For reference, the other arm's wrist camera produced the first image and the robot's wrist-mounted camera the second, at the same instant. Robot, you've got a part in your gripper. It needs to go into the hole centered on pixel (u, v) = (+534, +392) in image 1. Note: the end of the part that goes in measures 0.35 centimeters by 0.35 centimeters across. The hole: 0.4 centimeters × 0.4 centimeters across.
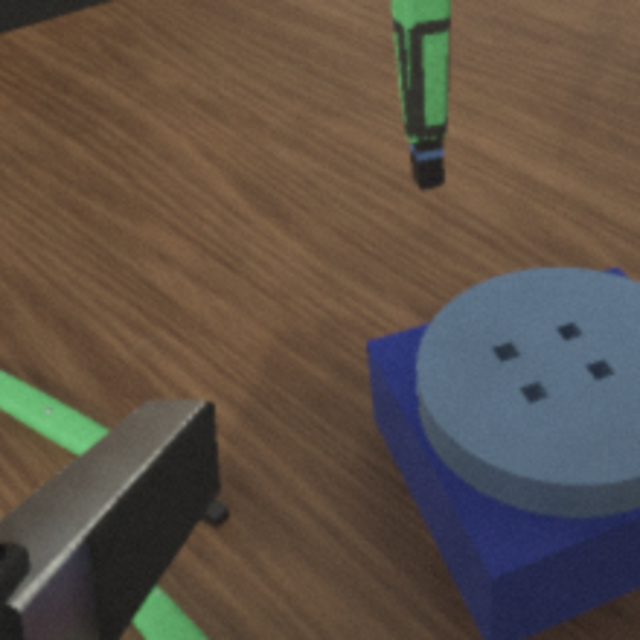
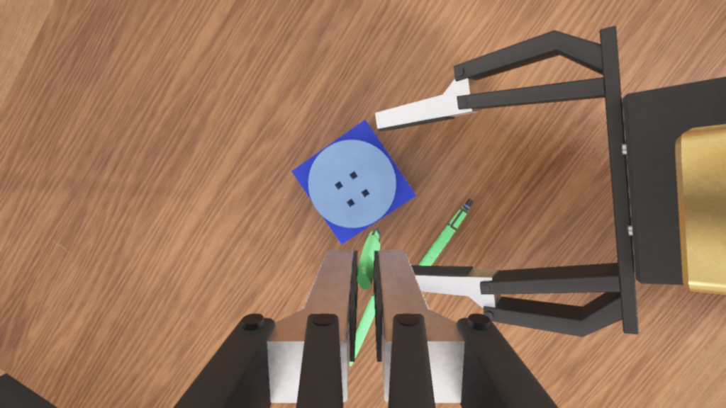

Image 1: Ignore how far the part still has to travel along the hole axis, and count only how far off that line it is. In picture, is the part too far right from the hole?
No
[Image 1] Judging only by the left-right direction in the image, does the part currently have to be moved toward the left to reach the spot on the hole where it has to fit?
No
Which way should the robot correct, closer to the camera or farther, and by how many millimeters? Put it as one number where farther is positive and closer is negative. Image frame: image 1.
+6.5 mm
